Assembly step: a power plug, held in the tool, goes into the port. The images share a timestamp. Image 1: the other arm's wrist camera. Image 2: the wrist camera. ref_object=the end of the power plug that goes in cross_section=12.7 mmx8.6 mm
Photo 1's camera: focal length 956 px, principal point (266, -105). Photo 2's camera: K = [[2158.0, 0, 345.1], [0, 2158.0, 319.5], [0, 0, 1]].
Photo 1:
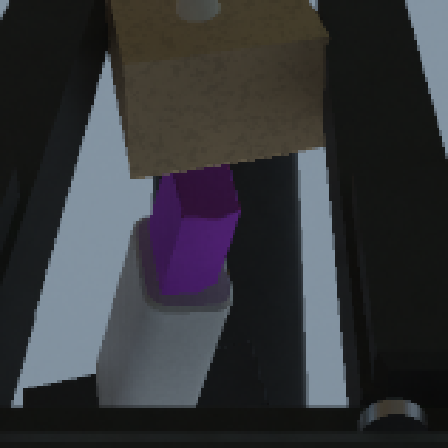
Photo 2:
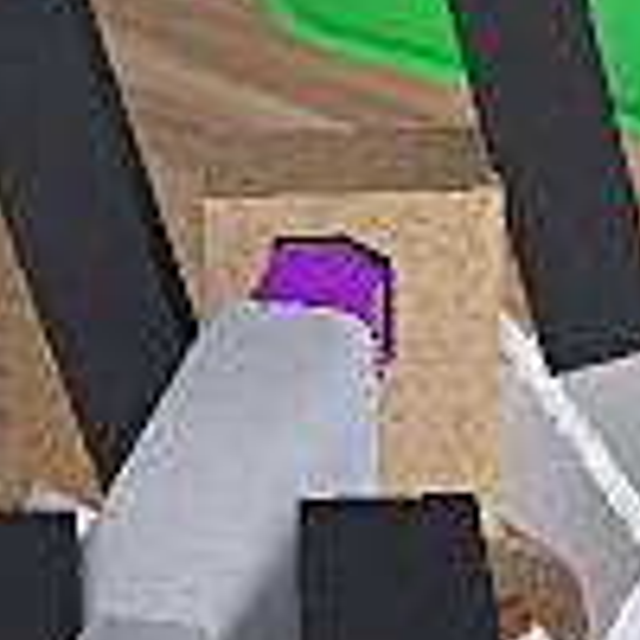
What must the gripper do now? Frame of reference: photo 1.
Tilt the power plug's tail end 14° to the right, pivoting on its tip. Shift the power plug 3.0 mm further from the camera. Then slide it straight in.
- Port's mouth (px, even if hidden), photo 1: (201, 126)
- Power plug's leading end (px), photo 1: (205, 184)
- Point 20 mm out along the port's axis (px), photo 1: (204, 234)
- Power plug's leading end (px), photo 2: (333, 316)
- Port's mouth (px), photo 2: (333, 312)
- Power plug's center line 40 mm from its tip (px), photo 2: (206, 589)
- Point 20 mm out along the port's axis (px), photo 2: (340, 413)
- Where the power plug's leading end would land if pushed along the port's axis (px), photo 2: (331, 280)
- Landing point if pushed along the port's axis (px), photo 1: (204, 140)

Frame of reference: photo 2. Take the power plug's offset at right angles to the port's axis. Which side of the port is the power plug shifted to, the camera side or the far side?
The camera side, 3.0 mm.
